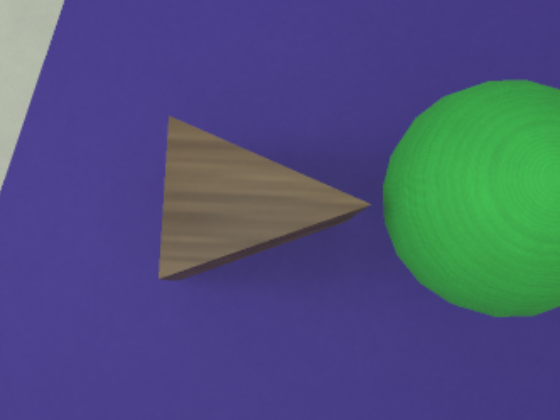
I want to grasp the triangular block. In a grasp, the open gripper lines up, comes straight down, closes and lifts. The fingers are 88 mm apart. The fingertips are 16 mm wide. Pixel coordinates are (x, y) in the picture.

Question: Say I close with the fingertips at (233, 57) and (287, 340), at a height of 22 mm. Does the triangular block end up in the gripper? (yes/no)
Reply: yes
